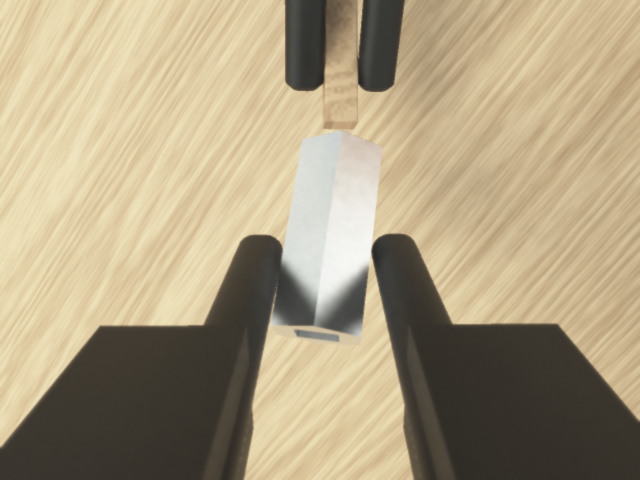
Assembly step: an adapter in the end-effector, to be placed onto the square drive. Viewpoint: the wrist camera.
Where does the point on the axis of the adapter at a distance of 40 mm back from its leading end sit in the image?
(320, 308)
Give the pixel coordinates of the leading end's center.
(342, 153)
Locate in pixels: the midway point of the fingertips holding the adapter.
(327, 248)
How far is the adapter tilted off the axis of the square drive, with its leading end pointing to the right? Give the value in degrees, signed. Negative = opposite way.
7.5
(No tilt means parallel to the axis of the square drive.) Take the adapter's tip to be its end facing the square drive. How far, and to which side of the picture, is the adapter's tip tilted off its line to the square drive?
7.5° to the right
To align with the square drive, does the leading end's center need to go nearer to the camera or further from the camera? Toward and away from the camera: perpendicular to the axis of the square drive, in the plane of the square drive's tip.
Further
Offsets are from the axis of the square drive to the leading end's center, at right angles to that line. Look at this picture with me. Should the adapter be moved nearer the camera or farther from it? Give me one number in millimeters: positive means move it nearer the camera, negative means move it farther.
-21.3 mm
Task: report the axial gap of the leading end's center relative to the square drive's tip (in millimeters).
12.3 mm
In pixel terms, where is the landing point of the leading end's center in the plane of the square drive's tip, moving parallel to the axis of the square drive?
(342, 105)
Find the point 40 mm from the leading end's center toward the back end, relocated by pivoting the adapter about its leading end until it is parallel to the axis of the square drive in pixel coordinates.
(343, 312)
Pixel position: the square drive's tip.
(340, 125)
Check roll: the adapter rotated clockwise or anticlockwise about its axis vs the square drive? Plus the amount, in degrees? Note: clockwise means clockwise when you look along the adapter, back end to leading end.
Anticlockwise, 9.1 deg
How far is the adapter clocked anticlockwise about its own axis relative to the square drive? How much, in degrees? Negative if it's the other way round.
9.1
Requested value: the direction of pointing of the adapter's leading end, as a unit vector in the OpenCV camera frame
[0.14, -0.93, 0.33]
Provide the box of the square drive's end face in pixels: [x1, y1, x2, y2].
[322, 121, 358, 129]
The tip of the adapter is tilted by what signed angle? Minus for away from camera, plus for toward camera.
-18.8°
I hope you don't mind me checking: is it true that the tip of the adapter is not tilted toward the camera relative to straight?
Yes
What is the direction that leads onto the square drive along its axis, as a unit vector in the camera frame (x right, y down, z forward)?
[-0.01, -1.00, 0.02]
